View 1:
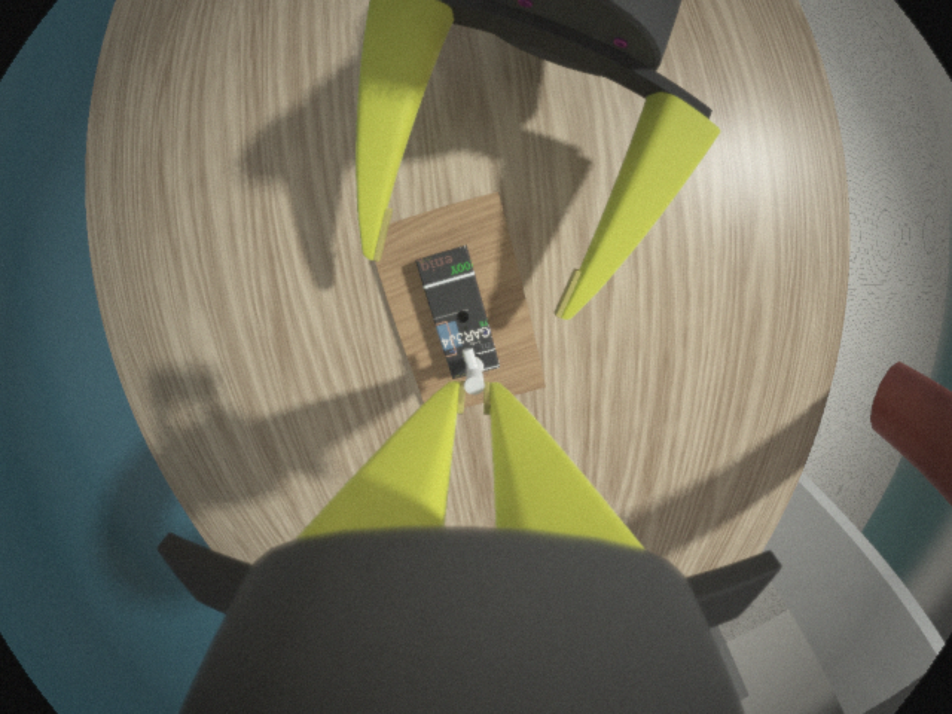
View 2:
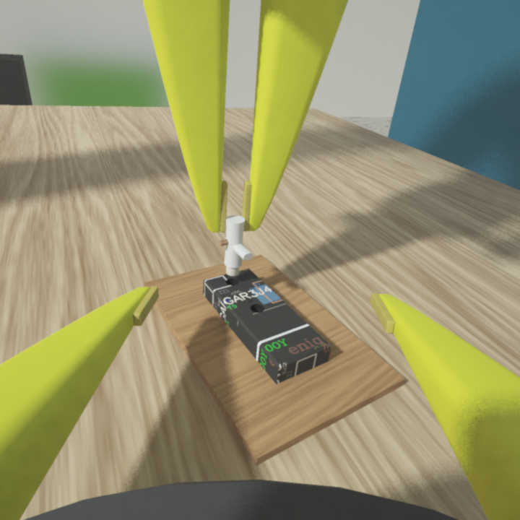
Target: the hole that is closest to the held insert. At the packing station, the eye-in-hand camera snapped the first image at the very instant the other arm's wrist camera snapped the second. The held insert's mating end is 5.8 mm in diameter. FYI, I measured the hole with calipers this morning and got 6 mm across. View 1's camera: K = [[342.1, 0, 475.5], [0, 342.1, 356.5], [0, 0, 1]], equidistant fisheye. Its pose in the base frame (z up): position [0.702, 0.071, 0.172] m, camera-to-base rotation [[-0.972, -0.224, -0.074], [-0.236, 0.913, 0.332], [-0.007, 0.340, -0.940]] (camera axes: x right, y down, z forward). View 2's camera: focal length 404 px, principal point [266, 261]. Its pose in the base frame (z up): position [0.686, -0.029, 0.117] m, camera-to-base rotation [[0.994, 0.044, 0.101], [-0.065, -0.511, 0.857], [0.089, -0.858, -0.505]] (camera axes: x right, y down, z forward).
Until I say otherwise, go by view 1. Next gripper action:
It's lined up and straight, so guide it straight in.
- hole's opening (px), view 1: [474, 359]
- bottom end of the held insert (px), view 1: [474, 362]
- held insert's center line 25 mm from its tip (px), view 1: [474, 384]
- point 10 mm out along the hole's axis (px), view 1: [474, 366]
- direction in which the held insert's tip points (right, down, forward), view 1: [0.00, -0.34, 0.94]
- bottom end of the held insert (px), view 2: [232, 272]
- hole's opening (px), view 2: [232, 281]
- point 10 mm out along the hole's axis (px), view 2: [233, 263]
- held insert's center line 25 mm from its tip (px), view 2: [235, 223]
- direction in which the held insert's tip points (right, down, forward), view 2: [-0.09, 0.86, 0.50]
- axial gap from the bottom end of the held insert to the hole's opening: 5.1 mm
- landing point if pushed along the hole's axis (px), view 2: [232, 282]
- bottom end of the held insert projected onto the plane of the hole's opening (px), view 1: [475, 358]
